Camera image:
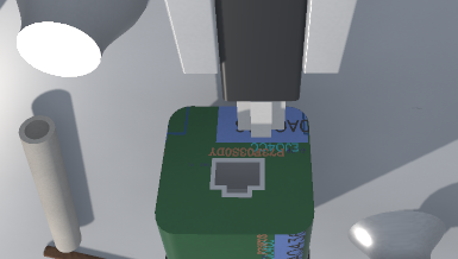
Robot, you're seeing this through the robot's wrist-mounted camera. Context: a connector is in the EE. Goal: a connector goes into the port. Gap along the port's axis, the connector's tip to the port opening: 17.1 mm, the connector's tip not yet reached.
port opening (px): (237, 173)
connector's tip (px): (261, 119)
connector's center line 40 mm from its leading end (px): (261, 6)
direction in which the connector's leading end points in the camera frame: [-0.01, 0.70, 0.72]
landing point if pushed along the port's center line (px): (261, 155)
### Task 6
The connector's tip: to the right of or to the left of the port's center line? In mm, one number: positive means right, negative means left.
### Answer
6.6
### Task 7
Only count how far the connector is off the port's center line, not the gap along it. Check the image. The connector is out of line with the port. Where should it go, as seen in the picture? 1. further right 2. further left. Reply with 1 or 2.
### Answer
2
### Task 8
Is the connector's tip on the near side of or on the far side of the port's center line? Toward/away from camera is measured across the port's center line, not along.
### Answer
far side
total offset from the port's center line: 8.6 mm
